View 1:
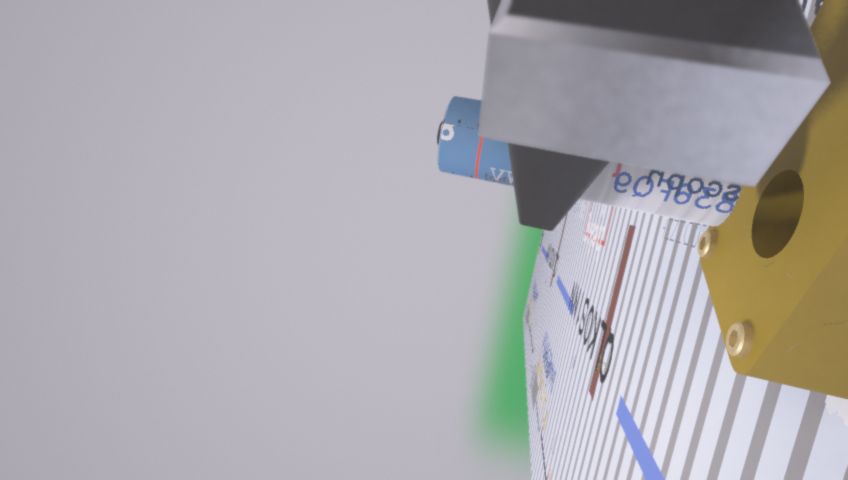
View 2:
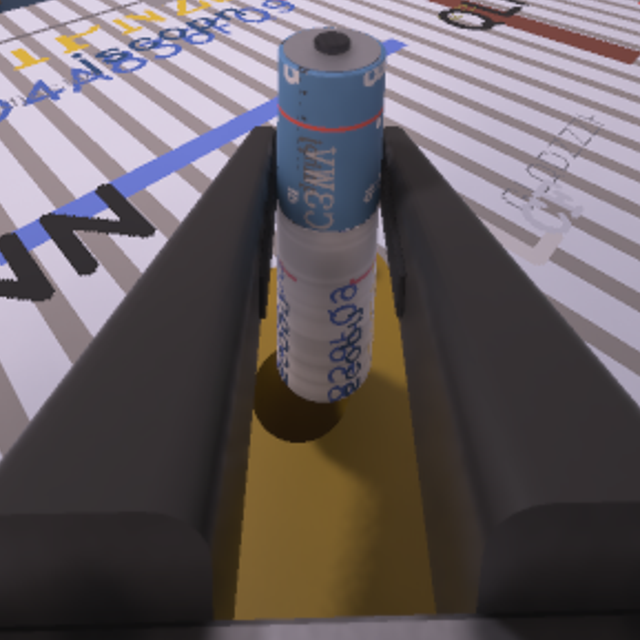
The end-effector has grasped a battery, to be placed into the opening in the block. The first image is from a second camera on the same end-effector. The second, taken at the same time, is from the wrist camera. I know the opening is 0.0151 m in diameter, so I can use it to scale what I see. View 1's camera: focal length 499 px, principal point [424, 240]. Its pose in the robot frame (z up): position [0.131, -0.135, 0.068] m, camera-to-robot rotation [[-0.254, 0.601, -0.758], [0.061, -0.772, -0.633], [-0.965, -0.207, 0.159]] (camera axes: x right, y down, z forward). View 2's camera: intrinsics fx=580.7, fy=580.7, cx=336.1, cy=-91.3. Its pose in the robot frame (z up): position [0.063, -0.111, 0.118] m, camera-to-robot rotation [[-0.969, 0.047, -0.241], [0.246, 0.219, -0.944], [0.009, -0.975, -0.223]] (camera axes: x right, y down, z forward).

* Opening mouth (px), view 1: [775, 214]
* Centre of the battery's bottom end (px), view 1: [727, 186]
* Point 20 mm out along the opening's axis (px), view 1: [651, 191]
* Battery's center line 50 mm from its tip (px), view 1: [446, 134]
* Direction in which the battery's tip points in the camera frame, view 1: [0.96, 0.22, -0.17]
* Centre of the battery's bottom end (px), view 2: [324, 354]
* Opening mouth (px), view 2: [300, 388]
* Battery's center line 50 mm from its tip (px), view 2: [332, 47]
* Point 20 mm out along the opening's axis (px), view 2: [300, 281]
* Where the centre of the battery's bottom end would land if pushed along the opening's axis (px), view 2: [323, 395]
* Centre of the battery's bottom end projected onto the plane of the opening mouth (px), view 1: [775, 194]
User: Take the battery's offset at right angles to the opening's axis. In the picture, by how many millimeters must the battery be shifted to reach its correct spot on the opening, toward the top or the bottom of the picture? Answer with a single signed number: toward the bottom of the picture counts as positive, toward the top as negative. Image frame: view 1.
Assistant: +3 mm
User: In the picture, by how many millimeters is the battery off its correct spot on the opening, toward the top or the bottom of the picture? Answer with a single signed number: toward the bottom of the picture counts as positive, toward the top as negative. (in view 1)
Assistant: -3 mm
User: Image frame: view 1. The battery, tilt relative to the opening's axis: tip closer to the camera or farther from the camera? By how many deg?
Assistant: Closer, 1 degree
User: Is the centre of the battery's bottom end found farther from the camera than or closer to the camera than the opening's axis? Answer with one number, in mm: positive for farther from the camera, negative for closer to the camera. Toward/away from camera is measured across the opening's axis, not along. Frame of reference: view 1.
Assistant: 2
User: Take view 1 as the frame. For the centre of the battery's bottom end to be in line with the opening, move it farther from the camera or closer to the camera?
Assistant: Closer
